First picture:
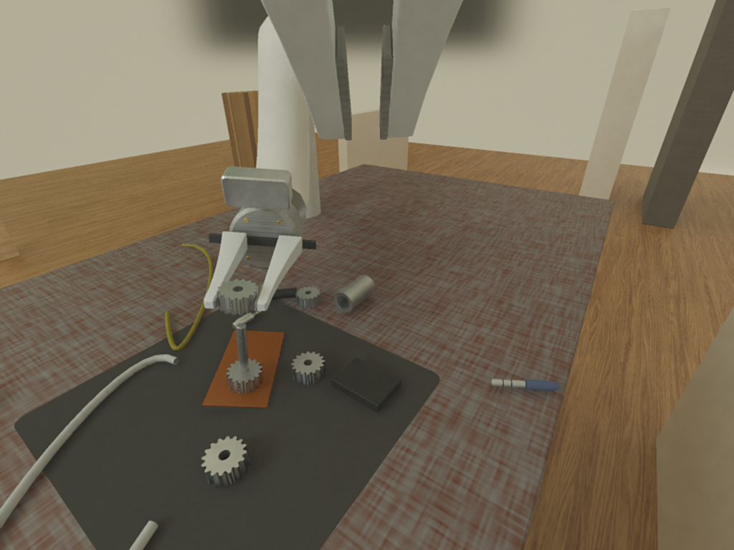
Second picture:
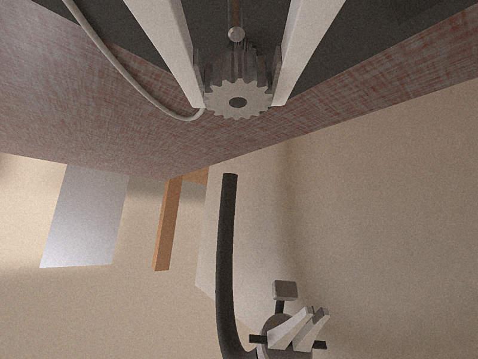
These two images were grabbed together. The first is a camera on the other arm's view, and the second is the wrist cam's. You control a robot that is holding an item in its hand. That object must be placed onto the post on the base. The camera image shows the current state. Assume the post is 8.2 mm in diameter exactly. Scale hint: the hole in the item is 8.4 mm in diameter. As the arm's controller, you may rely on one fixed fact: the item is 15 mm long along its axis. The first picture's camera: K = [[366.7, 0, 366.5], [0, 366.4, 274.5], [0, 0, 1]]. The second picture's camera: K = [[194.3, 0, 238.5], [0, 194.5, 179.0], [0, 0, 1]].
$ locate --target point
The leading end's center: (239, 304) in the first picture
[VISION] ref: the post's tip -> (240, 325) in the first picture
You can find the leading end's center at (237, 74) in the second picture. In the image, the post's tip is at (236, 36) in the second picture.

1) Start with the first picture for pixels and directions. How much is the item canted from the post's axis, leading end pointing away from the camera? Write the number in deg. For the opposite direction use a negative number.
0
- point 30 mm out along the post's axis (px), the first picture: (238, 294)
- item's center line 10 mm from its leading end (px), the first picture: (238, 293)
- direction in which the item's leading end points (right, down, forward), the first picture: [-0.10, 0.87, 0.48]
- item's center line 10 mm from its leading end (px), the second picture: (237, 93)
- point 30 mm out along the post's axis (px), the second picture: (237, 91)
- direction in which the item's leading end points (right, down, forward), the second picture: [-0.02, -0.98, 0.19]
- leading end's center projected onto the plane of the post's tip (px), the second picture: (236, 36)
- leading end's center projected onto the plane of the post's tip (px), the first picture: (240, 325)
